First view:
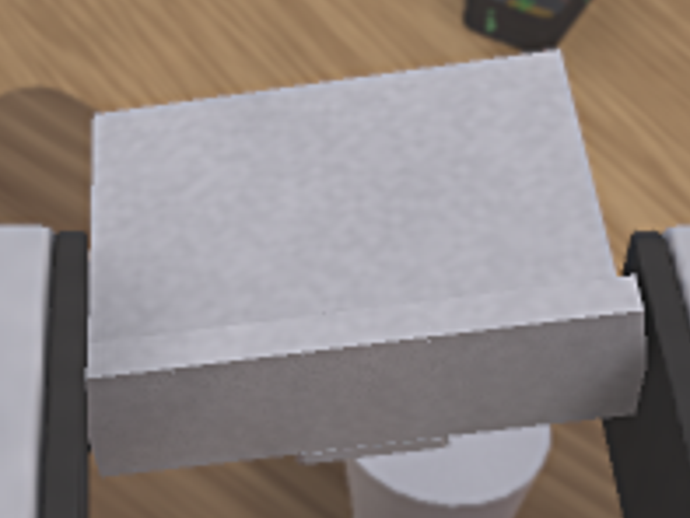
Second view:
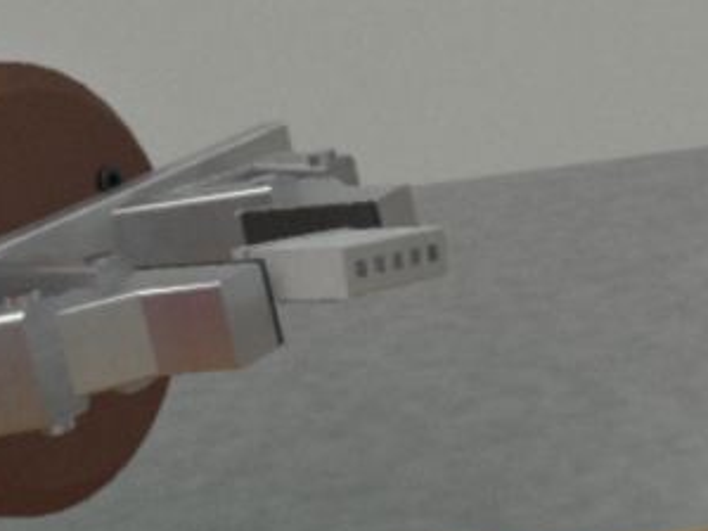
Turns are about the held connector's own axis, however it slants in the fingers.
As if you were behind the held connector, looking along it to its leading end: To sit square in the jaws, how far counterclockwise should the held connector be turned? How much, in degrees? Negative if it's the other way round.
-10.9
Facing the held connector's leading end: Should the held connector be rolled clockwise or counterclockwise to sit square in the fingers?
Counterclockwise
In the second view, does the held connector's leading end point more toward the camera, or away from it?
Toward
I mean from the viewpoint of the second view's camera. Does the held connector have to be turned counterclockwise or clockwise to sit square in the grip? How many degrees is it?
Counterclockwise, 10.9°
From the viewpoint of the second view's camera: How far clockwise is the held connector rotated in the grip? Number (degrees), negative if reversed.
10.9
